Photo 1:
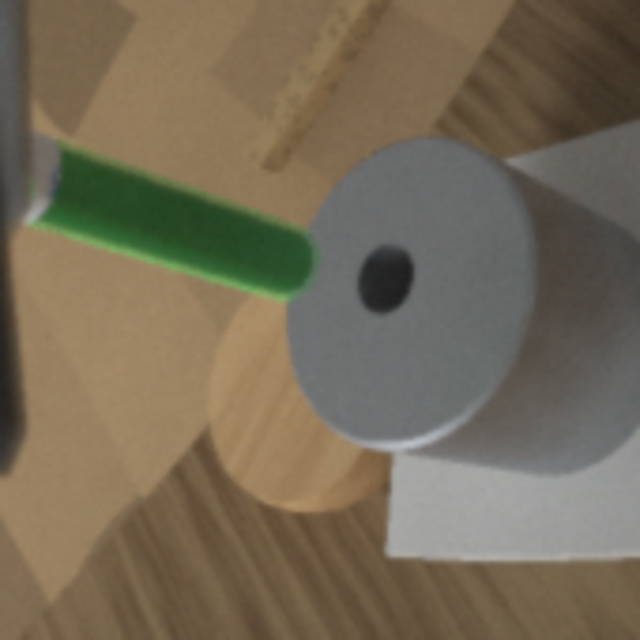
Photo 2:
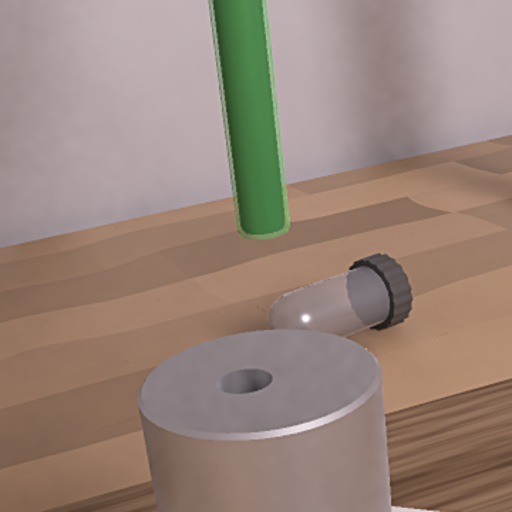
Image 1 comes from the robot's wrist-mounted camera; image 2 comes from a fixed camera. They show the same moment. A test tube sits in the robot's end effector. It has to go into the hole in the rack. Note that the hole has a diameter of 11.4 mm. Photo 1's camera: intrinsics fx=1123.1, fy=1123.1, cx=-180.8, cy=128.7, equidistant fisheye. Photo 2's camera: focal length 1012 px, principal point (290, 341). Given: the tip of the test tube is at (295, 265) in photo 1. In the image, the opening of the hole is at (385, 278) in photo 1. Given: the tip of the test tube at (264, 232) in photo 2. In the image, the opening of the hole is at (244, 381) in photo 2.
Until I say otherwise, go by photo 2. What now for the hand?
Move the test tube 0.73 cm to the left and 0.34 cm nearer to the camera. Then push it straight in.
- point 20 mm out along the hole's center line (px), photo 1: (305, 250)
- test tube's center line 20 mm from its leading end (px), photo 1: (190, 230)
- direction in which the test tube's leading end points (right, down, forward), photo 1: [0.89, 0.28, 0.36]
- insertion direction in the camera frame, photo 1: [0.89, 0.28, 0.36]
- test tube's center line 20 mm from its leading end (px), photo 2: (252, 128)
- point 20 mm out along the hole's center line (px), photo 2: (232, 287)
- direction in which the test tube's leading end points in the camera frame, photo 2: [0.10, 0.91, 0.39]
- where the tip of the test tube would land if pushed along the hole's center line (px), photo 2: (279, 369)
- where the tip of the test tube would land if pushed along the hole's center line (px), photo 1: (416, 305)
